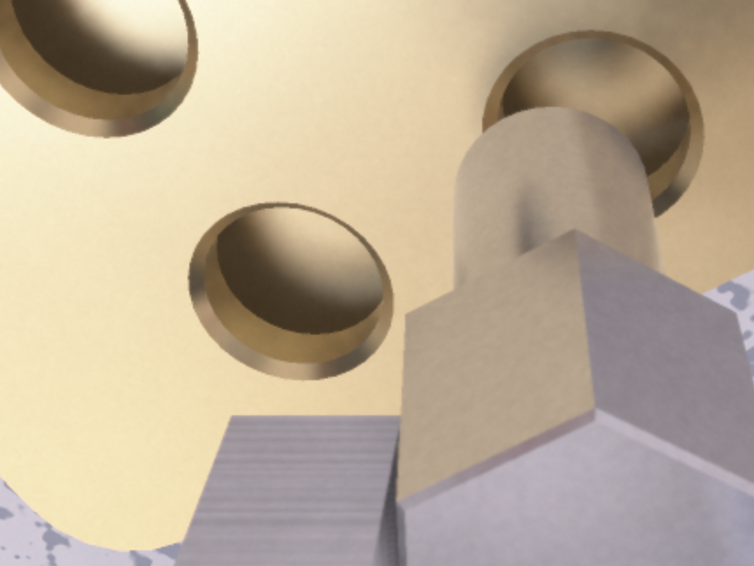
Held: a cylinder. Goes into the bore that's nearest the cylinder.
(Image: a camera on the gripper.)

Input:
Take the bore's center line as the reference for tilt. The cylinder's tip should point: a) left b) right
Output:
b
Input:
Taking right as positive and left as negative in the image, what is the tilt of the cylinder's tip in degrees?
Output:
-6°
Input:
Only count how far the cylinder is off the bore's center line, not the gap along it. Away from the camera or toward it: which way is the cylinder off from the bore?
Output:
away
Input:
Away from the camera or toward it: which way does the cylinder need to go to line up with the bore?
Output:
toward
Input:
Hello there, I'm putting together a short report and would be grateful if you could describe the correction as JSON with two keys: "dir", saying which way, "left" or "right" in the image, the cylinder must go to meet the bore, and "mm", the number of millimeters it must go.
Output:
{"dir": "right", "mm": 3.1}
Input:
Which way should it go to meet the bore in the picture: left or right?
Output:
Right
